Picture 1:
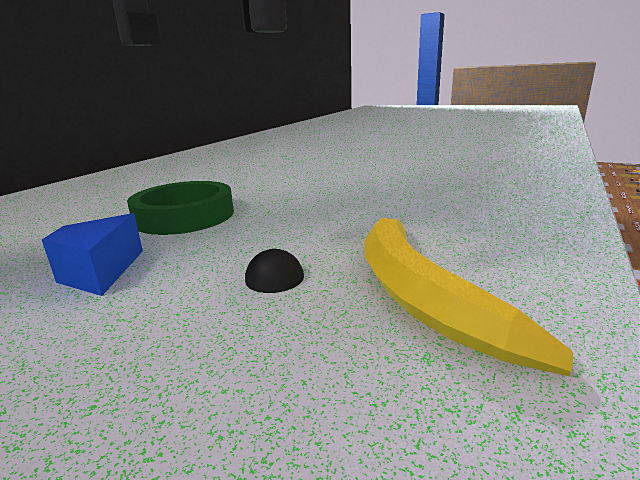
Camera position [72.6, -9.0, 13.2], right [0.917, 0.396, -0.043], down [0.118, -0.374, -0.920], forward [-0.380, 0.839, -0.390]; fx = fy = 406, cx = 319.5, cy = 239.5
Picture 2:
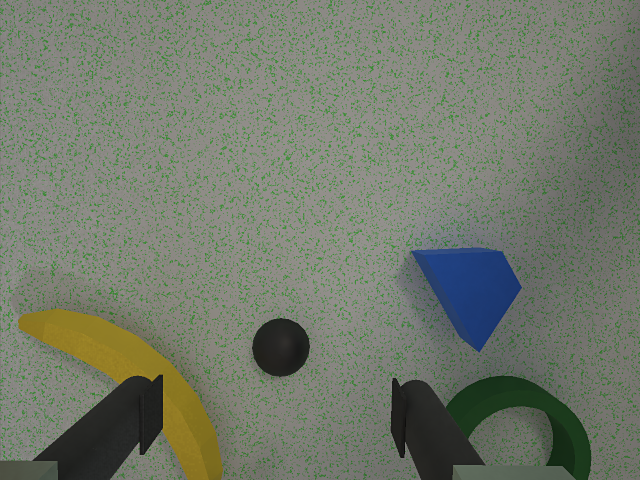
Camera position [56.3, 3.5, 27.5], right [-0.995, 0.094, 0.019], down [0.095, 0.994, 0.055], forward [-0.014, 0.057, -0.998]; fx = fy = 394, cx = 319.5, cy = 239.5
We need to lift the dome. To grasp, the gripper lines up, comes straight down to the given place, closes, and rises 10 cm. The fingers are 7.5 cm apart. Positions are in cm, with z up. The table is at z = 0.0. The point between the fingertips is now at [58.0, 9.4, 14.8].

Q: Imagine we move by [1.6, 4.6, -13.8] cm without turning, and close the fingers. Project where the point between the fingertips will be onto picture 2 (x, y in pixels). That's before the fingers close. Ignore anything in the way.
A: [279, 376]

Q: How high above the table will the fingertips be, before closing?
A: 1.1 cm

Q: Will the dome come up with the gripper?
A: No.

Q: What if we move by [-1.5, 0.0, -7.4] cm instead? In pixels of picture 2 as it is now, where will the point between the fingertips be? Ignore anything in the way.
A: [319, 332]

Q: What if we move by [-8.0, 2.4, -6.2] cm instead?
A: [455, 374]

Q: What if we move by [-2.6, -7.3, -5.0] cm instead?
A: [330, 186]

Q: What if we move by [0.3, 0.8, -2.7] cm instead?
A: [278, 391]
